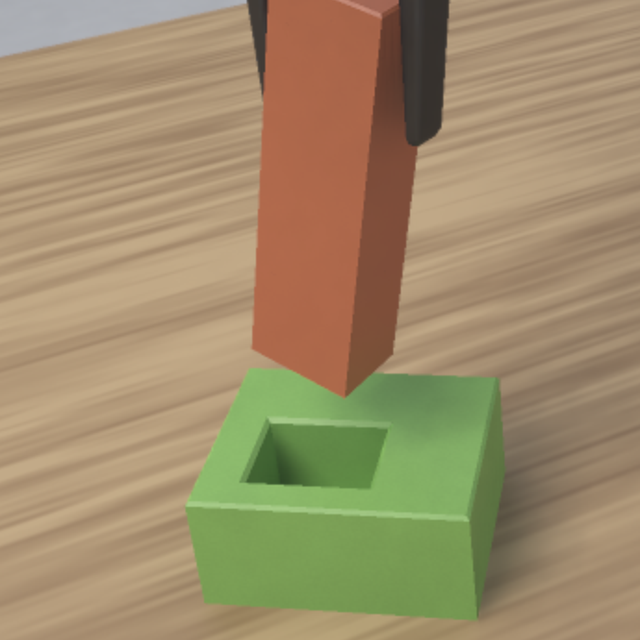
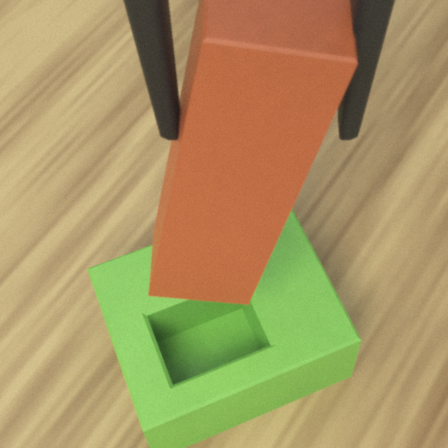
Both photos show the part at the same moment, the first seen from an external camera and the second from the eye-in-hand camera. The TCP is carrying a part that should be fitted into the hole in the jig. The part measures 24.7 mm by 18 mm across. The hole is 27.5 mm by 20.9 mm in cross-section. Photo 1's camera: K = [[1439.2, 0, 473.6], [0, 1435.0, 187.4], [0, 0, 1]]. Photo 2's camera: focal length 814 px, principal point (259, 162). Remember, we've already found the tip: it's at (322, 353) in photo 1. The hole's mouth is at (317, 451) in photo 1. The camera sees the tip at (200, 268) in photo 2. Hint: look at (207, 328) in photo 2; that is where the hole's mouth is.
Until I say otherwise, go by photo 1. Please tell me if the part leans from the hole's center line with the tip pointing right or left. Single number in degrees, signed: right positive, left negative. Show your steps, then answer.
Tip at (322, 353)
50 mm back along its center line: (338, 163)
If it were straight, that would be at (295, 150)
The difference has a component of 40.7 px right
At about 5.05 px/mm, that's 40.7 / 5.05 = 8.1 mm
Its upper end leans asin(8.1 / 50) = 9° that way, so its tip points left
Answer: -9
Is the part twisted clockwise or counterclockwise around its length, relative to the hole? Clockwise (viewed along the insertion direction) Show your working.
Across its tip, its midline runs from (279, 331) to (366, 377)
Matched to the hole, that would run from (269, 343) to (375, 364)
So it's rolled about 23° clockwise
Answer: Clockwise
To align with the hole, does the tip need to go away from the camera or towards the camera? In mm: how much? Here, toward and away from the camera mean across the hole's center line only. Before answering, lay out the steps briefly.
Photo 1: tip at (322, 353), hole at (317, 451)
Photo 2: tip at (200, 268), hole at (207, 328)
Let g be the gap along the axis, d the offset away from photo 1's camera, and s the offset to the right in photo 1
s ≈ 3.9 mm
In photo 1 it looks 20.6 mm out along the axis: 0.78 g + 0.62 d = 20.6
In photo 2 it looks 0.1 mm across the axis (right is positive): -0.53 d + 0.85 s = 0.1
Solving: g = 21.6 mm, d = 6.1 mm
Answer: Towards, 6.1 mm
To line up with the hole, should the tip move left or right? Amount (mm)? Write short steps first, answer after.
Tip at (322, 353), hole at (317, 451)
Gap along the axis ≈ 21.5 mm
Pushed straight in, it lands at (333, 432)
Its miss has a component of 17.7 px right
Scale that way ≈ 4.53 px/mm
Offset = 17.7 / 4.53 = 3.9 mm
Answer: Left, 3.9 mm
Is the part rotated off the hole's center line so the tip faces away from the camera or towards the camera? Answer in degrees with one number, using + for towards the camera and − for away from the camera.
-7
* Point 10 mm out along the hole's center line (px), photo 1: (312, 415)
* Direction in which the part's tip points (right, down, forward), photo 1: [-0.12, 0.82, 0.56]
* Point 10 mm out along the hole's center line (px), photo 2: (205, 313)
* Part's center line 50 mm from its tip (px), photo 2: (235, 154)
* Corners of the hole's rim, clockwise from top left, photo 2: (146, 314), (240, 277), (270, 343), (172, 383)
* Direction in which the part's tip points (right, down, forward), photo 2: [-0.20, 0.56, 0.80]
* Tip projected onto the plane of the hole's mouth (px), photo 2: (204, 304)
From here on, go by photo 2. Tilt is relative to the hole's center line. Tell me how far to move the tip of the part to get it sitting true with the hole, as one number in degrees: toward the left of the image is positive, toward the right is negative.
-12°
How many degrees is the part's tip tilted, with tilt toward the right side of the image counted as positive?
-12°
